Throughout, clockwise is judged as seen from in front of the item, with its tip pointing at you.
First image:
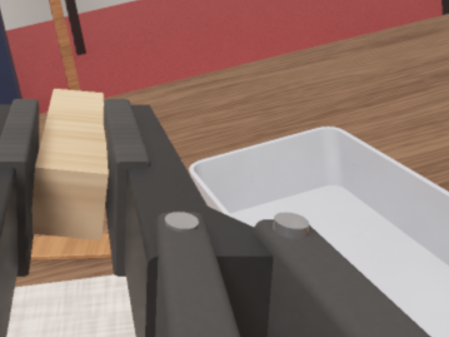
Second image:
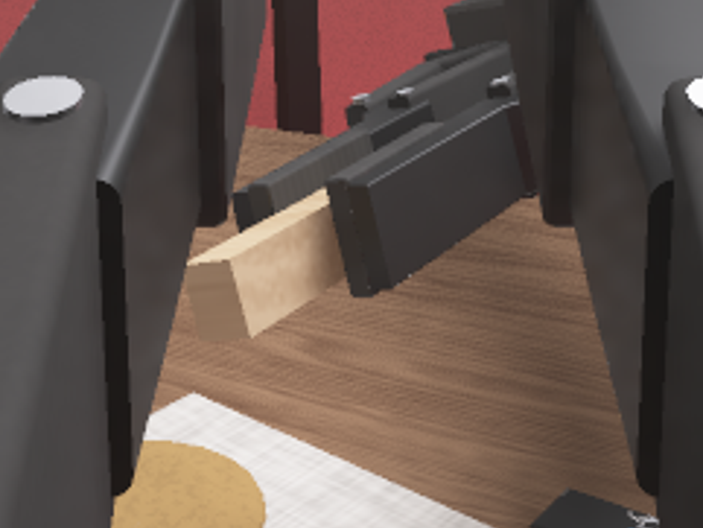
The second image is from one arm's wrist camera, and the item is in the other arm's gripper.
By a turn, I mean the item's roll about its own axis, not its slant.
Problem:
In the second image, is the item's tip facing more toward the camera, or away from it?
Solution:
toward

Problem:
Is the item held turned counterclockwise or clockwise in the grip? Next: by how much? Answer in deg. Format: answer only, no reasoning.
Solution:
5 degrees counterclockwise

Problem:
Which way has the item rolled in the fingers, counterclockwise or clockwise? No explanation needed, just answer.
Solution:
counterclockwise
